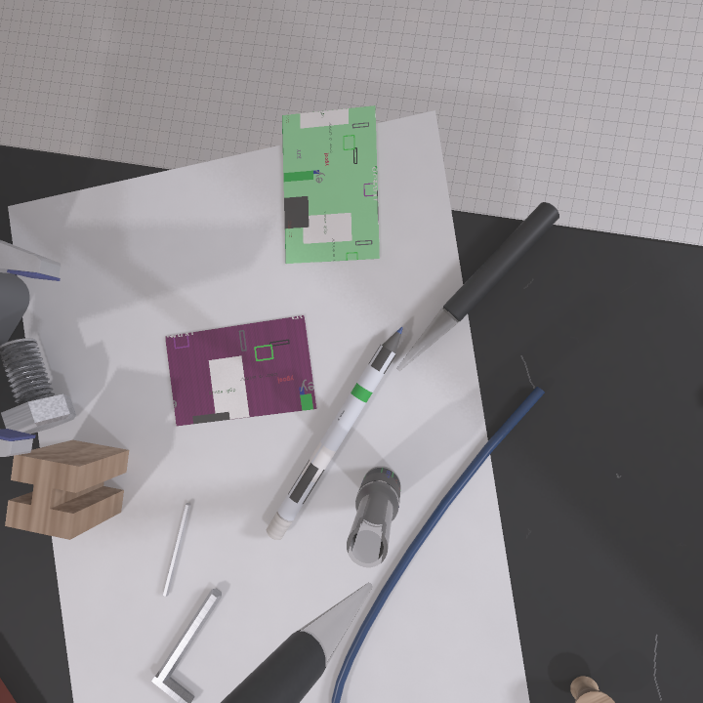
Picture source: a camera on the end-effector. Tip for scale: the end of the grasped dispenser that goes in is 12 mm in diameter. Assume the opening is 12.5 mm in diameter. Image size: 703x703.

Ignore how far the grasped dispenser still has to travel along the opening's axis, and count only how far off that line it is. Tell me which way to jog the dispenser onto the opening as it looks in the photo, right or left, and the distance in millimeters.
Left, 4 millimeters
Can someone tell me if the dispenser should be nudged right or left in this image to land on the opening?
It should be nudged left.
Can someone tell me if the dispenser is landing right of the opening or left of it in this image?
It's landing right of it.
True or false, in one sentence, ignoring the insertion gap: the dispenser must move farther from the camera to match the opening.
False, it must not move farther from the camera.
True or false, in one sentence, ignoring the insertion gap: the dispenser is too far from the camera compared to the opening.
True, it is too far from the camera.
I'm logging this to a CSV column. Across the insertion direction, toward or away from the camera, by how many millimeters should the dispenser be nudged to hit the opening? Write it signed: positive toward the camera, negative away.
6
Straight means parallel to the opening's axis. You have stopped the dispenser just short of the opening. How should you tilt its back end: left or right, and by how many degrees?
Right, 18°
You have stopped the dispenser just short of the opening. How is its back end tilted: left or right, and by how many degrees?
Left, 18°
